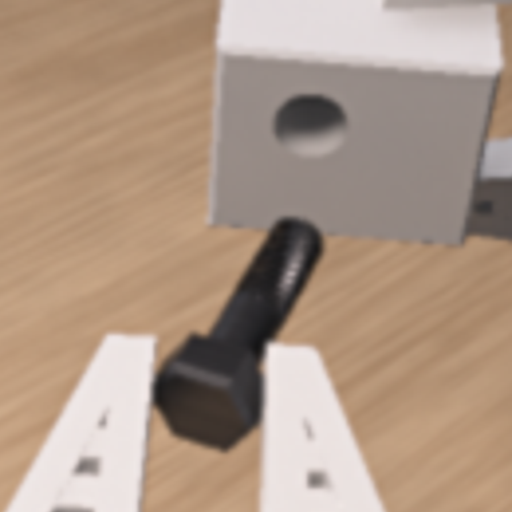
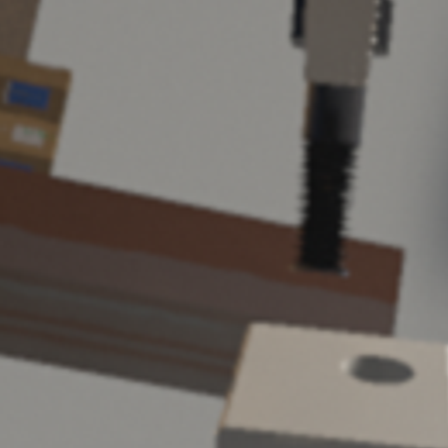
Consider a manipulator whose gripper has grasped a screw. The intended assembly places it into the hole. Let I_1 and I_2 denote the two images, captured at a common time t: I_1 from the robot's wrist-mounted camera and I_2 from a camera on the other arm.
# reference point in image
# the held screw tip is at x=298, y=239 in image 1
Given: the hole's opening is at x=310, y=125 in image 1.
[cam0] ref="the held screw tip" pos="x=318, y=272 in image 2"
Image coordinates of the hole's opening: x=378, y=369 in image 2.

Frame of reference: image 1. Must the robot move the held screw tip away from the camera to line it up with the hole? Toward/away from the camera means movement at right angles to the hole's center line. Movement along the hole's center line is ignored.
No
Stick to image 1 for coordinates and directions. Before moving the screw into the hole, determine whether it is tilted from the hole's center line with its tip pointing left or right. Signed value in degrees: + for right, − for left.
17.9
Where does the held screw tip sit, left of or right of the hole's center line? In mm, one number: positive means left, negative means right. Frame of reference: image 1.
1
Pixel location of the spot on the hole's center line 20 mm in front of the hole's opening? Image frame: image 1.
x=304, y=254
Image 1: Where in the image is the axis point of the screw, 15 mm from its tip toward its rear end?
x=243, y=334
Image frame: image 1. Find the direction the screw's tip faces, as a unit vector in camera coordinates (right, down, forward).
[0.36, -0.65, 0.66]
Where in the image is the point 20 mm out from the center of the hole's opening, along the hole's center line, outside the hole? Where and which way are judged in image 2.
x=401, y=173
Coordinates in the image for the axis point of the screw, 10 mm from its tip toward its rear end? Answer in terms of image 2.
x=328, y=168
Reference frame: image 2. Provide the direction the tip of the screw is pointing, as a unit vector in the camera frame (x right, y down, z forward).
[-0.10, 0.98, 0.19]
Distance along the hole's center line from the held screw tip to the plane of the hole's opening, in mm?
9 mm
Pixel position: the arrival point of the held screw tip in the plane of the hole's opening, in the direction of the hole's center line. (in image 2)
x=310, y=360
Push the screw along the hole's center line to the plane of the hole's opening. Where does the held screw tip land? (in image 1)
x=301, y=181
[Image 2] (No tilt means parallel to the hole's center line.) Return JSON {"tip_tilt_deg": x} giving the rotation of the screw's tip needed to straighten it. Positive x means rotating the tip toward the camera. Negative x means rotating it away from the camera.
{"tip_tilt_deg": -17.9}
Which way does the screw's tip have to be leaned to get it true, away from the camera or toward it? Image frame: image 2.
Away
